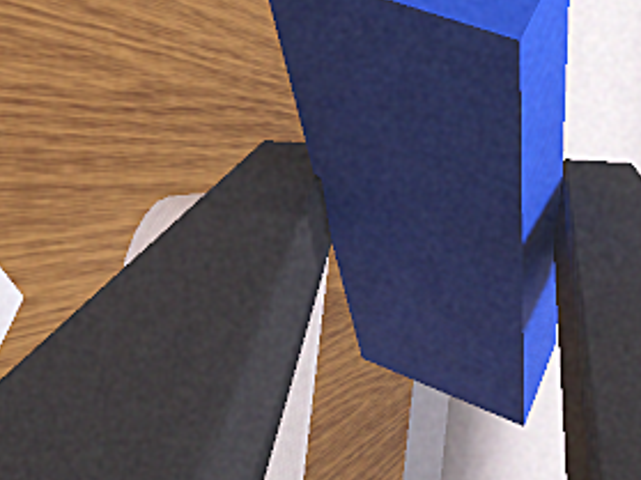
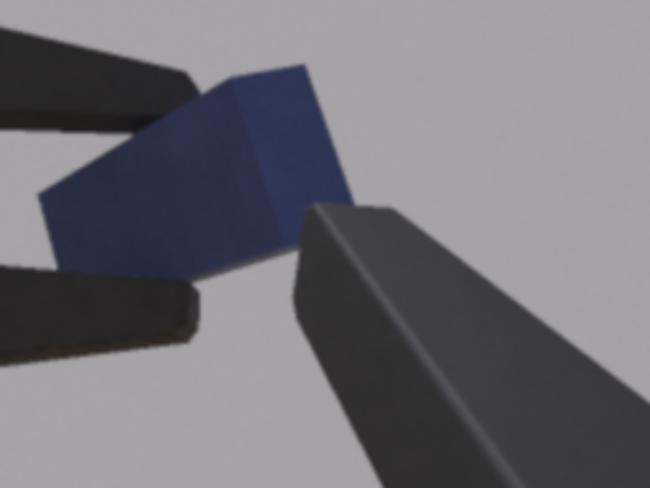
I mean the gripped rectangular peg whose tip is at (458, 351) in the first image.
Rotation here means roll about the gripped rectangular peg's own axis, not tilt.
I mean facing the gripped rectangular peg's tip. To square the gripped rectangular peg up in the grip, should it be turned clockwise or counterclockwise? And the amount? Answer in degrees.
20° clockwise
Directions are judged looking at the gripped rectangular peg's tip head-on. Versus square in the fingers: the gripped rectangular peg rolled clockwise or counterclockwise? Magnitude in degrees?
20° counterclockwise
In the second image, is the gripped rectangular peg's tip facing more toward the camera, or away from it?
toward
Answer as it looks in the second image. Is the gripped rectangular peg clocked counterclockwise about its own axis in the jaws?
yes
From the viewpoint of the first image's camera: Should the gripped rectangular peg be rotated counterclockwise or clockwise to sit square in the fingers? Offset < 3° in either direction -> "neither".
counterclockwise
